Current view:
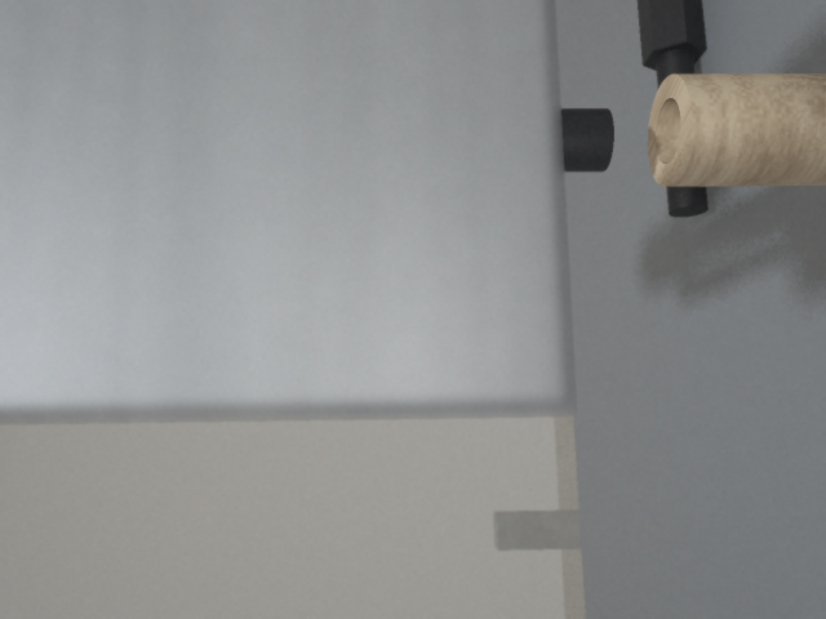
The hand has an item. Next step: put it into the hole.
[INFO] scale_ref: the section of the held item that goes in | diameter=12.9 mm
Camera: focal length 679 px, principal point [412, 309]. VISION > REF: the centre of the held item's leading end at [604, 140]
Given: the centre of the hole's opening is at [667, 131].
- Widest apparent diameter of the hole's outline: 66 px
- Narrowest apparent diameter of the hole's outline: 25 px
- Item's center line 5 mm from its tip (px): [580, 140]
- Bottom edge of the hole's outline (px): [664, 164]
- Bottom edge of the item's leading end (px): [602, 171]
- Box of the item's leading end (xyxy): [595, 108, 614, 171]
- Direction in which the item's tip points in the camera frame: [1.00, -0.01, 0.02]
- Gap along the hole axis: 1.29 cm
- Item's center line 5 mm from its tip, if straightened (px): [580, 140]
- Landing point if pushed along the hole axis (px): [665, 140]
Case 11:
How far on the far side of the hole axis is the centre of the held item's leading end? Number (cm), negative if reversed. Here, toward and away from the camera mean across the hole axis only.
0.07
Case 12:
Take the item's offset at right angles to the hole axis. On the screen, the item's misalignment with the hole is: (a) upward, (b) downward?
(b) downward
